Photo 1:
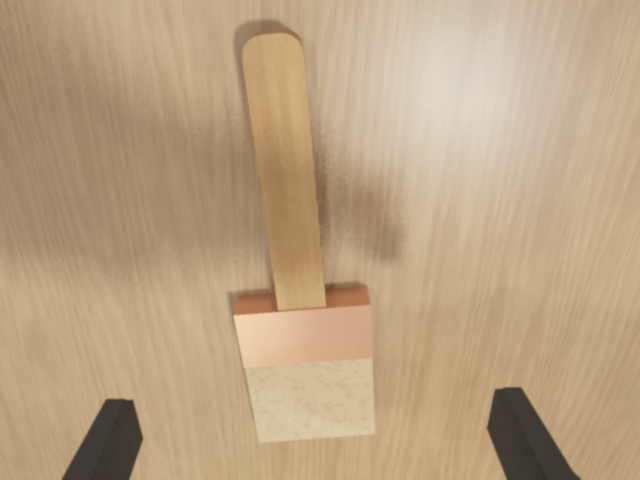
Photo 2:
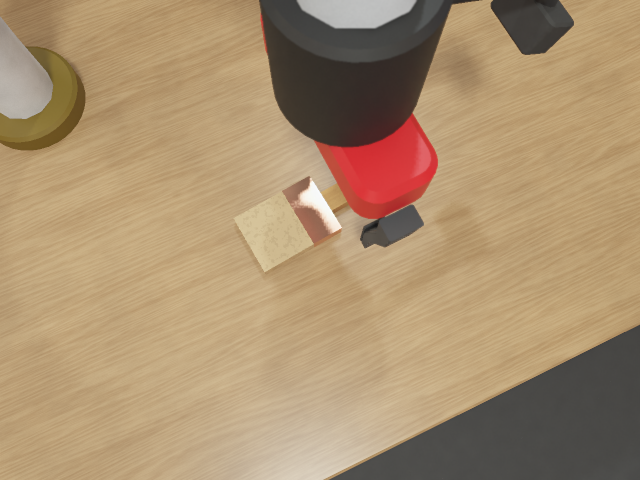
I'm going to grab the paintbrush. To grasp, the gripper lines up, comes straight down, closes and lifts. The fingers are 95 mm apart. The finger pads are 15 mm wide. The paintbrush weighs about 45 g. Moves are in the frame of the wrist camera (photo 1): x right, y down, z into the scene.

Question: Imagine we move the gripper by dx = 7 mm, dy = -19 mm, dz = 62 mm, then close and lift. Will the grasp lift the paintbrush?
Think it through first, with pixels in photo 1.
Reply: Open fingertips: (213, 315) and (455, 308)
Their height above the table: 6 mm
Way in: clear.
The fingers overlap it by 7 mm from their tips.
Width at the pads: 51 mm
Once gripped, the pads press on it head-on.
Weight: about 45 g
Center of mass: (303, 309), 1 mm horizontally from the middle of where it's gripped
The pads can hold that.
Answer: Yes.

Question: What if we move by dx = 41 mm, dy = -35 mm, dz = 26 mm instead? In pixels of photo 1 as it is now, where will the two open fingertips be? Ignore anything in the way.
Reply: (297, 281) and (591, 274)

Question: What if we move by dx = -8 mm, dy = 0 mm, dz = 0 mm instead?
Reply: (110, 418) and (461, 408)
